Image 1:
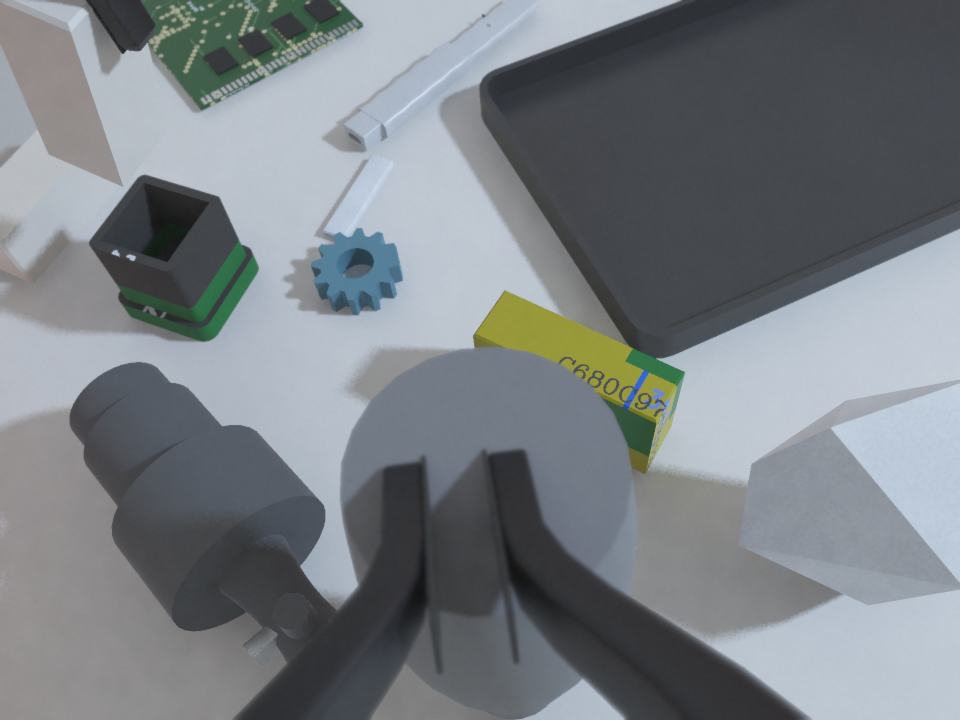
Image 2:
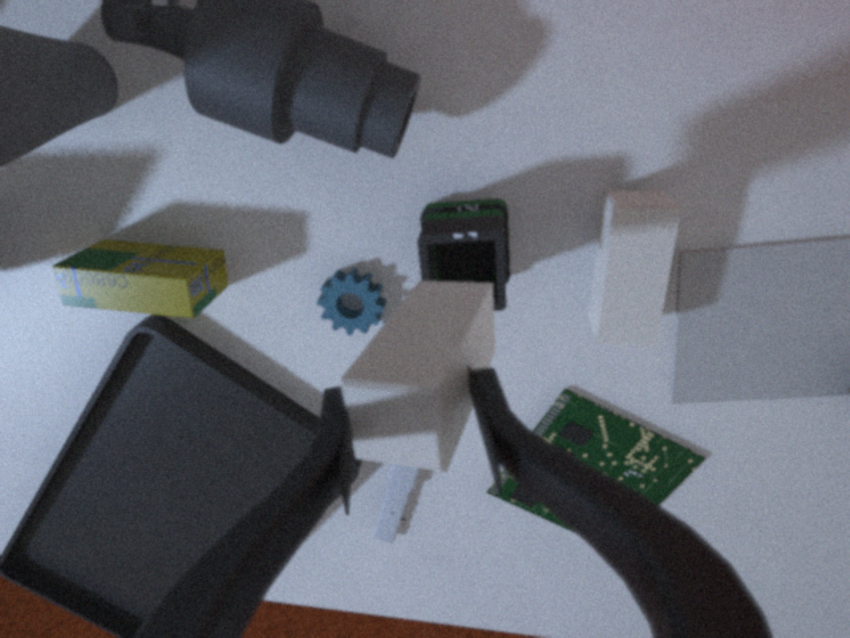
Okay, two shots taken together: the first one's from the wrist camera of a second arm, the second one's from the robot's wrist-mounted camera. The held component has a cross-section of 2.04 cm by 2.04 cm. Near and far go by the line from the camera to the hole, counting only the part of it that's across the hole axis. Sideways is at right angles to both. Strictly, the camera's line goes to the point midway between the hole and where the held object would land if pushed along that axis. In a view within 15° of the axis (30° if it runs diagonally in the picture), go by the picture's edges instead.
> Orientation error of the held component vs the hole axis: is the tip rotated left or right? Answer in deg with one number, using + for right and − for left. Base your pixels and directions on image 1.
-7
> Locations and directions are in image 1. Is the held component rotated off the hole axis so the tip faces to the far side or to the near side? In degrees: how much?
9° to the far side
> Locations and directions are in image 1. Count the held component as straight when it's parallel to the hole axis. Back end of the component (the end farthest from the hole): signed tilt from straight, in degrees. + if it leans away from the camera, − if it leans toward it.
-9°
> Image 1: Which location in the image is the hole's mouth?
[155, 221]
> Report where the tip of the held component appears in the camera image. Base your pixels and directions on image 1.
[110, 144]
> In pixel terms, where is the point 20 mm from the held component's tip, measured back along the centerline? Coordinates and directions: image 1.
[91, 86]
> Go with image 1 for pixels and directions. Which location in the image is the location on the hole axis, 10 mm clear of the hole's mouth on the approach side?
[141, 197]
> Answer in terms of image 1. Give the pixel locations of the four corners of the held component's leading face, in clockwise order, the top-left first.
[98, 104], [164, 132], [123, 185], [55, 155]
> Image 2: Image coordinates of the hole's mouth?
[462, 274]
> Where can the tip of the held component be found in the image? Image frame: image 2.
[458, 314]
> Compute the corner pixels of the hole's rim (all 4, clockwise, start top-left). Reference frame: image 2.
[426, 243], [495, 239], [498, 303], [432, 306]
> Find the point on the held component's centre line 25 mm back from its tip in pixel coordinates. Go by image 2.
[431, 361]
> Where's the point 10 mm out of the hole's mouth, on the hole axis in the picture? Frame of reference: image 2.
[461, 286]
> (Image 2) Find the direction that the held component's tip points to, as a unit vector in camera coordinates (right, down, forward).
[0.31, -0.45, 0.84]
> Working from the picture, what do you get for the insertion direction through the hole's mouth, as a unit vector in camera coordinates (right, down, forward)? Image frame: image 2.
[0.11, -0.45, 0.89]
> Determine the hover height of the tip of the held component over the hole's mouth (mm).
29.8
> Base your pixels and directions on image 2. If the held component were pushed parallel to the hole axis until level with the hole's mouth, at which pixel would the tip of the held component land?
[463, 274]
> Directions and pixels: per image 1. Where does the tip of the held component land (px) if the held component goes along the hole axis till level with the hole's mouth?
[154, 221]
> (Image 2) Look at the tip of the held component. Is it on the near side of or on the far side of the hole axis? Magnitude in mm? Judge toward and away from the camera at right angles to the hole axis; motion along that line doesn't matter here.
0.0 mm
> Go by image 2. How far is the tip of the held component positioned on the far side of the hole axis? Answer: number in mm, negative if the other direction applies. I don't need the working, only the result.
0.0
